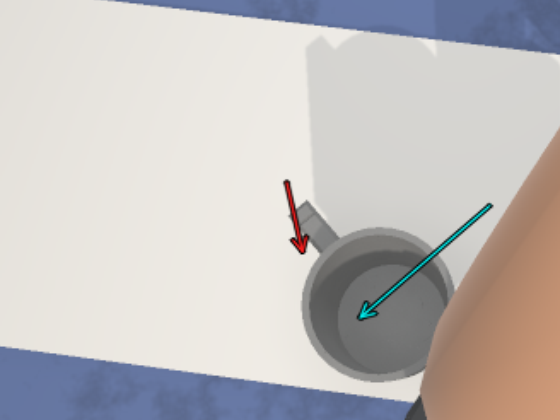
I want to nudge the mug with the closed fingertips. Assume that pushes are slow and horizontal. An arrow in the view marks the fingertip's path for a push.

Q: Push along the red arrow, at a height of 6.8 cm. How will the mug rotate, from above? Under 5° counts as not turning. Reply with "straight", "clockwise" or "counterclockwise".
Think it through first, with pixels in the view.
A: The push goes from (286, 182) to (302, 251).
In the view, it goes mostly down.
The center of mass is at (379, 303). Projected to the push's height, it's at (375, 299).
The push's line passes left of the center of mass.
Pushing down, left of the center of mass, turns it counterclockwise.
Answer: counterclockwise
